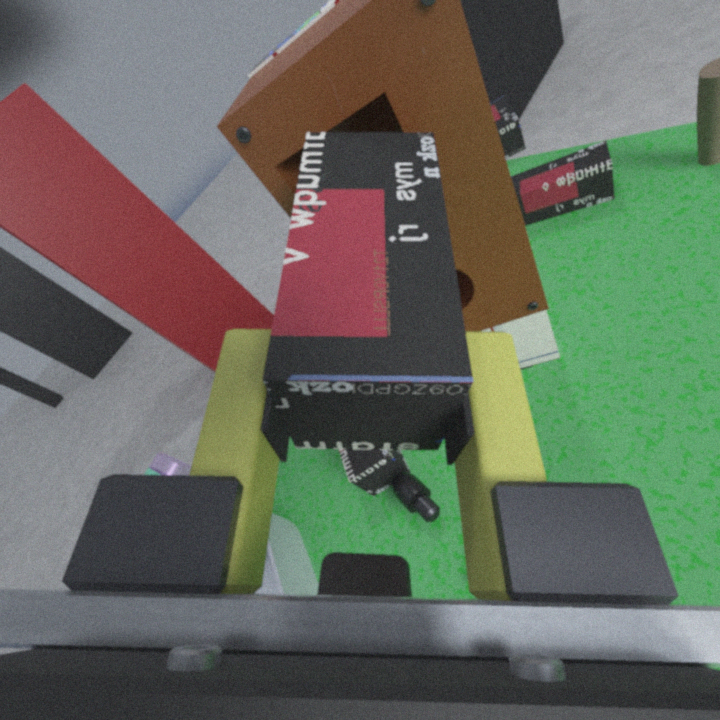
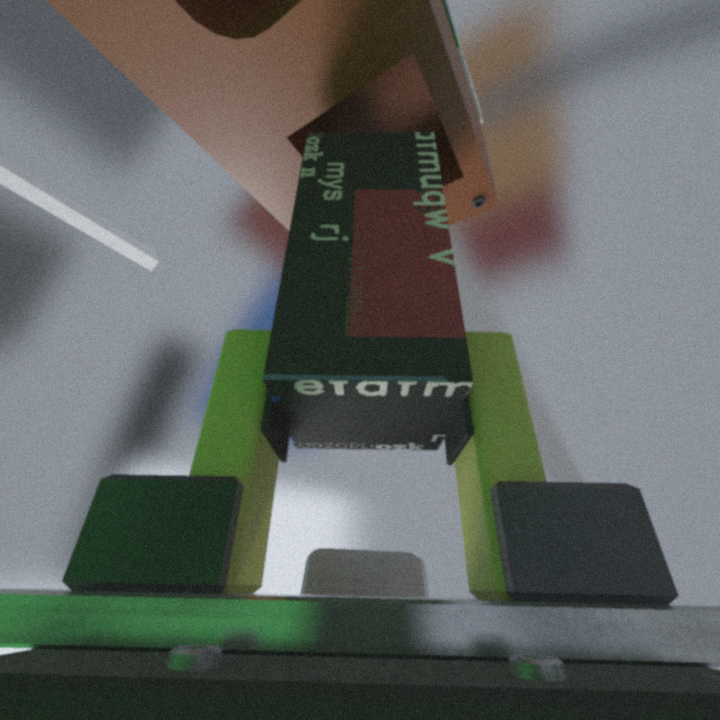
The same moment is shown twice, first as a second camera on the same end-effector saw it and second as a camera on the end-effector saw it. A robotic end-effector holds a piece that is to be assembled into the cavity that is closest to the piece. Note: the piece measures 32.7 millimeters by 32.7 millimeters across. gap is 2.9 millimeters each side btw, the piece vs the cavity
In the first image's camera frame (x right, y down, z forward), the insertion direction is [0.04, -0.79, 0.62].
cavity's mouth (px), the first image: (360, 189)
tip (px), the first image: (369, 190)
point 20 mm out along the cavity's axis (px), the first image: (357, 225)
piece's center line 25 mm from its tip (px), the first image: (368, 249)
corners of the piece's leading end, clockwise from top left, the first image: (306, 132), (433, 132), (418, 235), (319, 235)
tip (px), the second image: (369, 190)
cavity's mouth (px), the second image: (379, 158)
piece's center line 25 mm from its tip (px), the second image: (368, 249)
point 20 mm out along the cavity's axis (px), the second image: (381, 207)
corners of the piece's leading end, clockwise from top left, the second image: (306, 132), (433, 132), (418, 235), (319, 235)
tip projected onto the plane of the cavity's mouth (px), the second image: (369, 171)
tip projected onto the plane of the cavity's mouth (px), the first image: (370, 176)
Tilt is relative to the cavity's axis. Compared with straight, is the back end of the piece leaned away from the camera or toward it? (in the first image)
Away from the camera
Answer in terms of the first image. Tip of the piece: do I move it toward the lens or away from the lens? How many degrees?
Away from the lens, 6.2°
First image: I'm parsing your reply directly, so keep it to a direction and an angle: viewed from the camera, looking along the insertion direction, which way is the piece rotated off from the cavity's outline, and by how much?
clockwise 30.8°
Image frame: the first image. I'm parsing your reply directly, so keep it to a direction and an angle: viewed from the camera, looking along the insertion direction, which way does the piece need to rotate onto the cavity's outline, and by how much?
counterclockwise 30.8°
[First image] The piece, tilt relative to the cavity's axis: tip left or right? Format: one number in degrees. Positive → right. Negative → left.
-1.7
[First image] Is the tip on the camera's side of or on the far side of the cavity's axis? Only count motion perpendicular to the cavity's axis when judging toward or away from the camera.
camera's side
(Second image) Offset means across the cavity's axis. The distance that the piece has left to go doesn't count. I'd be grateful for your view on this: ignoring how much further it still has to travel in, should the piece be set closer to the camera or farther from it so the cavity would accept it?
closer
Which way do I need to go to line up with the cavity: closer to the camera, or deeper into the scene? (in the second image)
Closer to the camera.
